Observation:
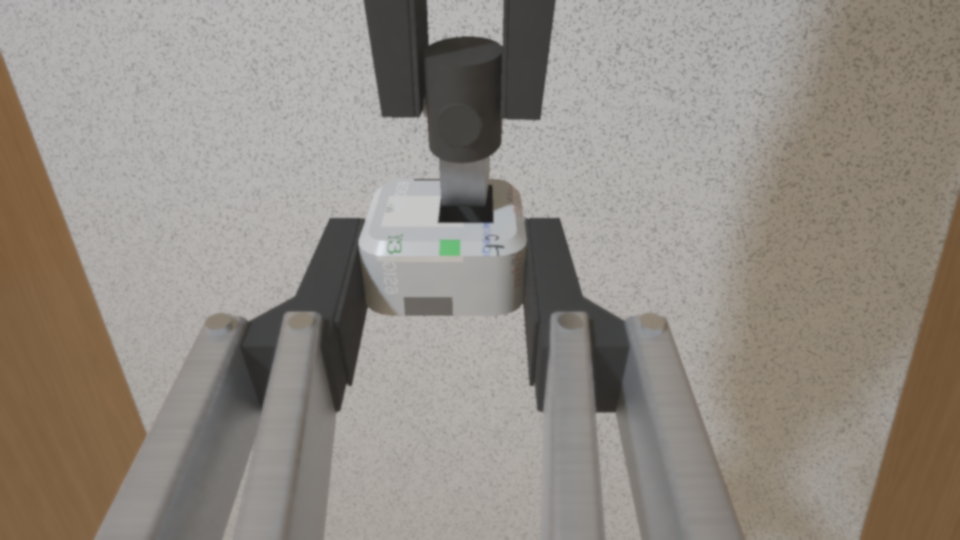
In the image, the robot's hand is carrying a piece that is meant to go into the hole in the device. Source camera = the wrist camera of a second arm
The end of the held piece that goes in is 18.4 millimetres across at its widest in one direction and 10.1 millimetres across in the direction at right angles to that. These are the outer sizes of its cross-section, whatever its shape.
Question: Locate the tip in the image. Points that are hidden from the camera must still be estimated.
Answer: [466, 189]
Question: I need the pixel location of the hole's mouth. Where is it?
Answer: [466, 202]
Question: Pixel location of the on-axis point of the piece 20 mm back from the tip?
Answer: [464, 108]
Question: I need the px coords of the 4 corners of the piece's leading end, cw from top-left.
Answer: [450, 174], [488, 175], [484, 206], [442, 205]
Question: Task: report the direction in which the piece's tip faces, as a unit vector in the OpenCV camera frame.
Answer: [0.01, 0.84, 0.54]
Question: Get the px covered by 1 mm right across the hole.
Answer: 4.2
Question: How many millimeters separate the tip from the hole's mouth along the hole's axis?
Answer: 1.8 mm
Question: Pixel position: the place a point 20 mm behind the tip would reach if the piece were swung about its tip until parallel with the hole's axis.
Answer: [465, 108]
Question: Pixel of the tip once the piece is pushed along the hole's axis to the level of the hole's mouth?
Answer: [466, 196]
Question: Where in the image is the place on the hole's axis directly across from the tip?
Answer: [466, 196]
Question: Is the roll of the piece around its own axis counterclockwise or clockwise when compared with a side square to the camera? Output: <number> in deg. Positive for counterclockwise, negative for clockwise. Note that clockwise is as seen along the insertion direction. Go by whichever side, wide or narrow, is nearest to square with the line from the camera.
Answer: -6
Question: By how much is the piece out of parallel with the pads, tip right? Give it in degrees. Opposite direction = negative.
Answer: +1
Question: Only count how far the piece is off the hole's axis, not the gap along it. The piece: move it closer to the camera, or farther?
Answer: Closer
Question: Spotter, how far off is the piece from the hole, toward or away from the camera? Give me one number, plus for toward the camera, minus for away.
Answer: -3.4 mm
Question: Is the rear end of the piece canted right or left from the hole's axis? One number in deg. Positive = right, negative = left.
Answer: -1
